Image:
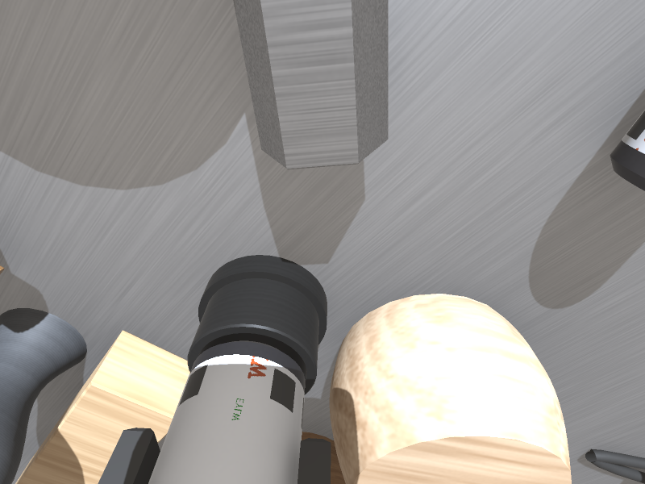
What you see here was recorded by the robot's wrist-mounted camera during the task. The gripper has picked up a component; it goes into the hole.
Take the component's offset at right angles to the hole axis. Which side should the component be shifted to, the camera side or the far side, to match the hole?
The far side, 4 mm.
